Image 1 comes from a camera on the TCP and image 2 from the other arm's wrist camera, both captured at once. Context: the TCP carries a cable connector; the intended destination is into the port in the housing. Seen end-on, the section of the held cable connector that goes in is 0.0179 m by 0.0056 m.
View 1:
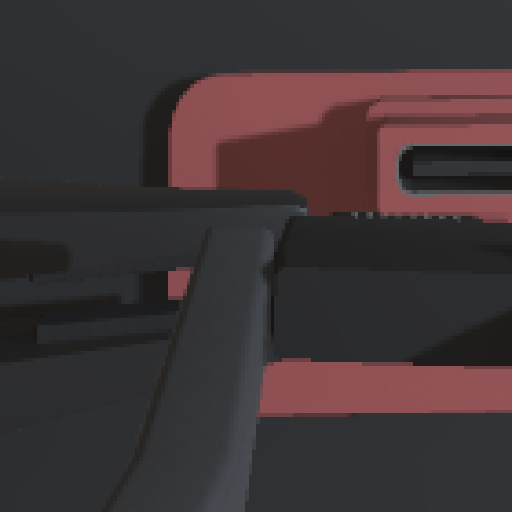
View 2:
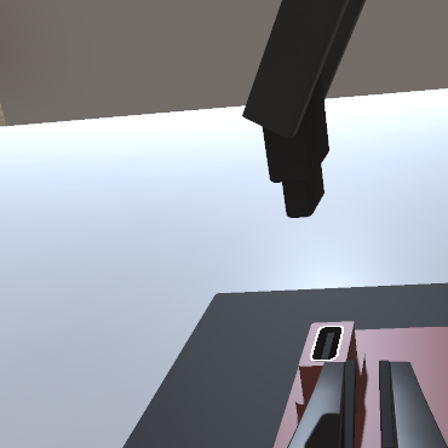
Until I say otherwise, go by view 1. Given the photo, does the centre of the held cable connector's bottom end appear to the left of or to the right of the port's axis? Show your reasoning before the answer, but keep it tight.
Leading end at [405, 240], port at [467, 169]
Gap along the axis ≈ 37.6 mm
Pushed straight in, it lands at [407, 172]
Its miss has a component of 60.0 px to the left
Scale that way ≈ 7.56 px/mm
Offset = 60.0 / 7.56 = 7.9 mm
Answer: Left
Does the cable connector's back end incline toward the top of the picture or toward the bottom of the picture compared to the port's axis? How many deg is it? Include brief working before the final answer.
Leading end at [405, 240]
20 mm back along its center line: [403, 291]
If it were straight, that would be at [403, 291]
The difference has a component of 0.0 px toward the top of the picture
At about 11.24 px/mm, that's 0.0 / 11.24 = 0.0 mm
Its back end leans asin(0.0 / 20) = 0° that way
Answer: 0 degrees
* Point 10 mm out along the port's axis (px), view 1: [470, 184]
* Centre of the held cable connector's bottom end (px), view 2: [306, 204]
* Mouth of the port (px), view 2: [327, 342]
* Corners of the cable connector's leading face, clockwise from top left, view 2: [301, 193], [325, 192], [311, 217], [284, 218]
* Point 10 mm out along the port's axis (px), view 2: [323, 305]
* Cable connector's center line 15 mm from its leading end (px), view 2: [297, 134]
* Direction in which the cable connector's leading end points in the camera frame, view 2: [0.07, 0.88, 0.46]
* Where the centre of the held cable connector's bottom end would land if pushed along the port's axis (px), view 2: [325, 357]
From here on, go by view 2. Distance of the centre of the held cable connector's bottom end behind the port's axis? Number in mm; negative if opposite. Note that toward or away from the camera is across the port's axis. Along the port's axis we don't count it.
-7.9
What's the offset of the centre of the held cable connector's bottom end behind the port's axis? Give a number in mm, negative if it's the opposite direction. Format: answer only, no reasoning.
-7.9
